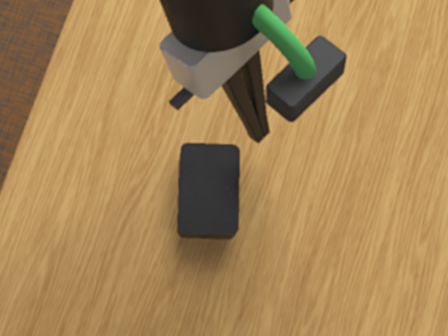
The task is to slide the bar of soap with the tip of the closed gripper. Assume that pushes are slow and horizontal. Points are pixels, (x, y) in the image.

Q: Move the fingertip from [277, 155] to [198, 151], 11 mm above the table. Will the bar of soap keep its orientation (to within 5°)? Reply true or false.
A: false
